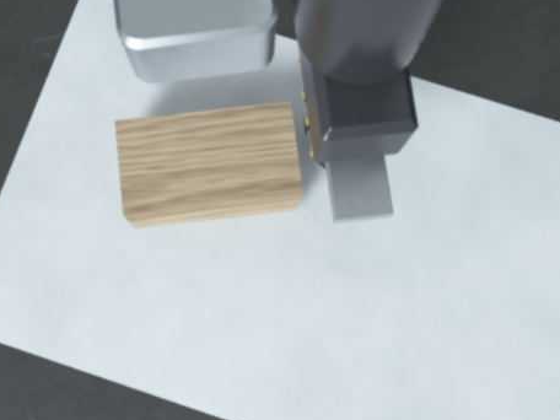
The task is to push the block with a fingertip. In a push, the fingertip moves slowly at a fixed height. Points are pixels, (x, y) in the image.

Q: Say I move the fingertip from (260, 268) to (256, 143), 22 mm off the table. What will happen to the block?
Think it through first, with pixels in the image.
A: In the image, it goes mostly up.
The center of mass is at (209, 167). Projected to the push's height, it's at (209, 162).
The push's line passes right of the center of mass.
Pushing up, right of the center of mass, turns it counterclockwise.
Answer: It slides, and turns counterclockwise by about 40° (seen from above).
